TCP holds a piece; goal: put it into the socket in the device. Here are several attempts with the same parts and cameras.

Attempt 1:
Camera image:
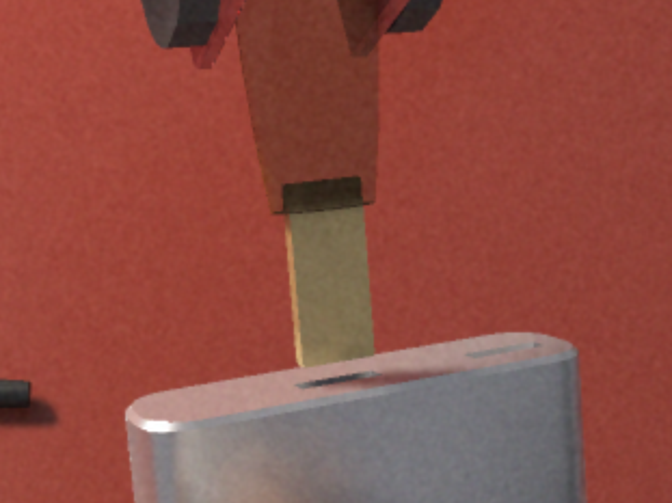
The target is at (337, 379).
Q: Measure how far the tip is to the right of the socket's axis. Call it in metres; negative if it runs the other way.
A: 0.0000
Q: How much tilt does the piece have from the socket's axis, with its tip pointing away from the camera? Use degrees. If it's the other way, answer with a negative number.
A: 0
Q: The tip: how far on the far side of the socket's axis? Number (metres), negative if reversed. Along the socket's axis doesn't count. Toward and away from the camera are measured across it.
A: 0.0000

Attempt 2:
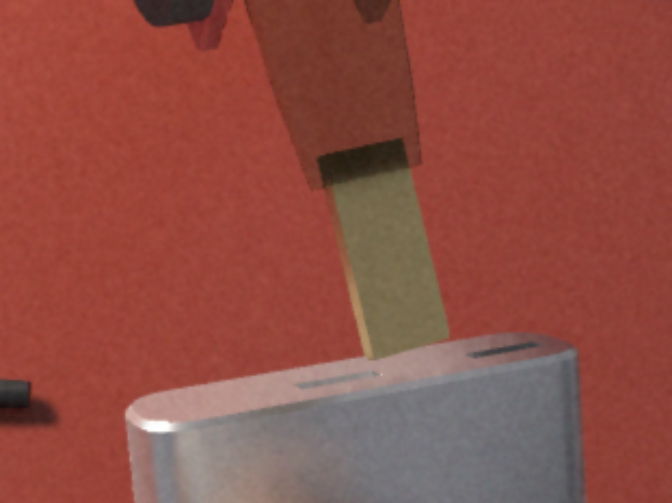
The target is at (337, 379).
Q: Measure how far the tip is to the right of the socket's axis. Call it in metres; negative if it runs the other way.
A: 0.0076
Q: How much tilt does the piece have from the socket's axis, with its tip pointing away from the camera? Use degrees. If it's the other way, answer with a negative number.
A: -6
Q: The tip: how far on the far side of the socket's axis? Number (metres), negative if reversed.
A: -0.0161

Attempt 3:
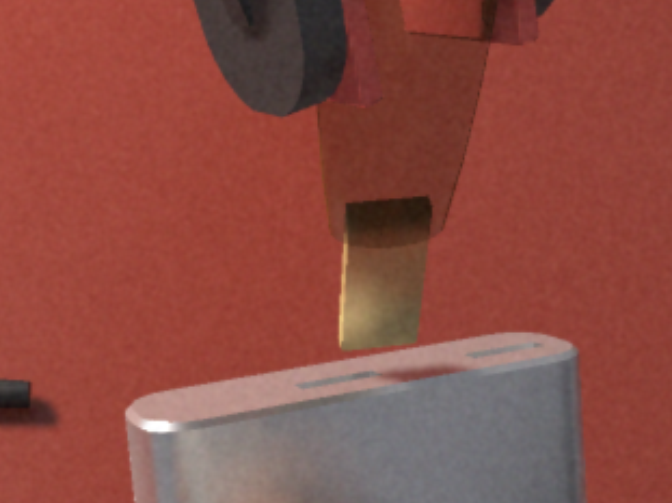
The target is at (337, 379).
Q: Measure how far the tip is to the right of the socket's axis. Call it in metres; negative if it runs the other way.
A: 0.0048
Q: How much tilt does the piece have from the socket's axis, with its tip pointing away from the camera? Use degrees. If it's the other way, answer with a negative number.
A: 34
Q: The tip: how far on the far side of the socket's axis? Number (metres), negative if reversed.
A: 0.0023

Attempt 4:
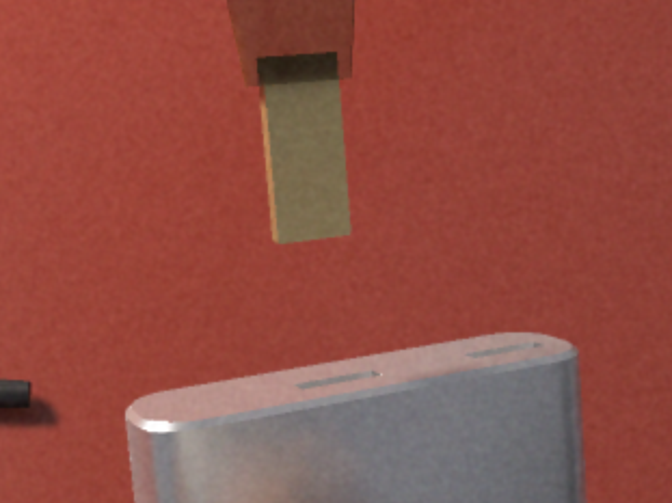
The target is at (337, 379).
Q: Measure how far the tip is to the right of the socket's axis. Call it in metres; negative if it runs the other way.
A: -0.0015
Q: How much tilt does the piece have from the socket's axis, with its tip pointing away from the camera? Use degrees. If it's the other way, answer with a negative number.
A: 0
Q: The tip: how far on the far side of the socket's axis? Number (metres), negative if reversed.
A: 0.0010

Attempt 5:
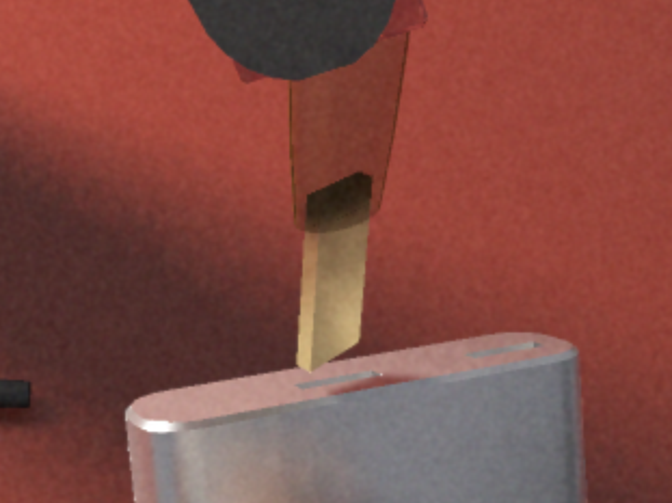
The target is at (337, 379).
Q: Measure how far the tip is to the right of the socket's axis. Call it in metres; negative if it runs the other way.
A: -0.0008
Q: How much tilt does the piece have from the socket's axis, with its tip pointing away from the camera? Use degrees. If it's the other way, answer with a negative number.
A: 19
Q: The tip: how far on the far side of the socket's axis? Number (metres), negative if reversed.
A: -0.0024

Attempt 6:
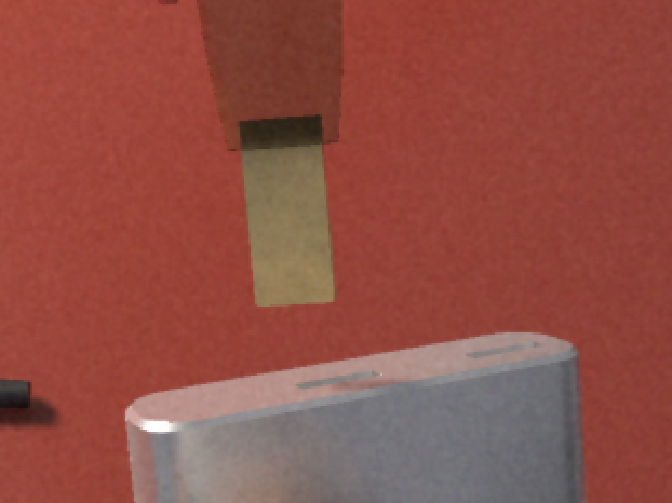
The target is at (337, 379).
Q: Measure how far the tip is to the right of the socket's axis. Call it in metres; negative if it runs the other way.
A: -0.0039
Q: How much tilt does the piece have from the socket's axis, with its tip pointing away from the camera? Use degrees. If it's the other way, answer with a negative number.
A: 0
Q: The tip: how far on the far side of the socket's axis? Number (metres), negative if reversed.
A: -0.0016

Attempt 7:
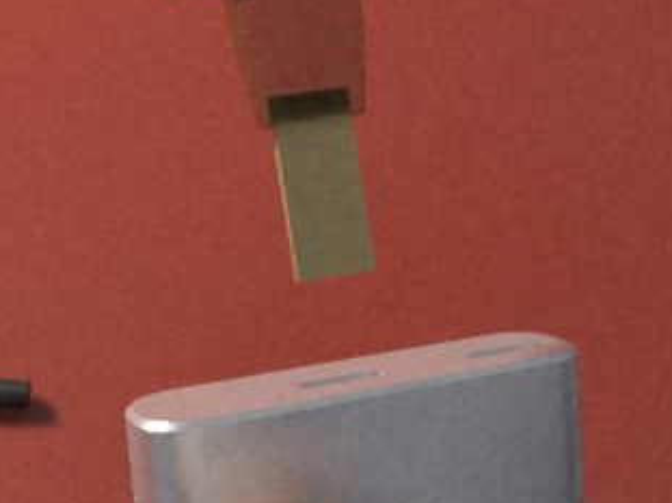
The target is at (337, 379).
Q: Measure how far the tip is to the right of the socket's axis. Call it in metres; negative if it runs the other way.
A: 0.0008
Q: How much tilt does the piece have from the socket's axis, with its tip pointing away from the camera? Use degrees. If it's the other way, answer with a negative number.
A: -7
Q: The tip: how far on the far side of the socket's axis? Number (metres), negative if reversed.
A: -0.0020

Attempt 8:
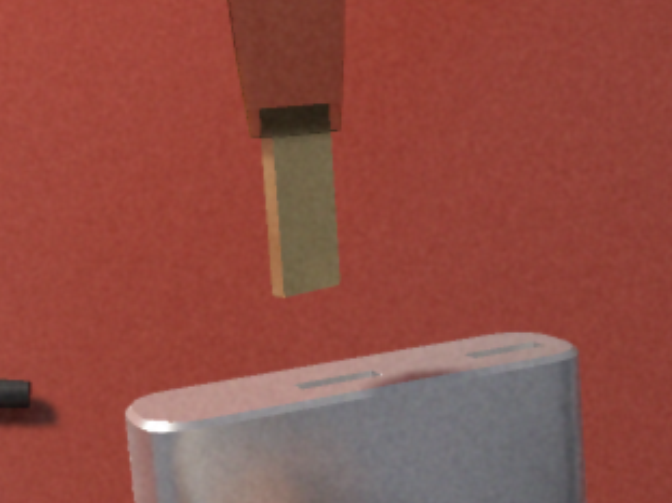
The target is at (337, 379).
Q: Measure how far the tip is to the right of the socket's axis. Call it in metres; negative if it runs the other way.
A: -0.0025
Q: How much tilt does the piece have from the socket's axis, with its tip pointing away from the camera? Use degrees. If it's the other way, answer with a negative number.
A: 0
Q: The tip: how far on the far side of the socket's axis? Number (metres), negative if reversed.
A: -0.0006
